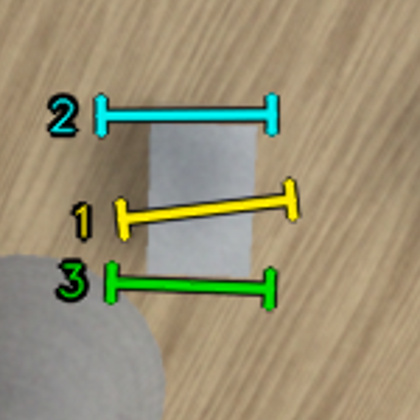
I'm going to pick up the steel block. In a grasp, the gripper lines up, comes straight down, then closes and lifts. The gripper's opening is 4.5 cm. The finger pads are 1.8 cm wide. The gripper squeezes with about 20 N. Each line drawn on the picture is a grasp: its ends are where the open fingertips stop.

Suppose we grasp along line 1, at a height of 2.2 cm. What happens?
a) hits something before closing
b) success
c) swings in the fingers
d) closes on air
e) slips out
b
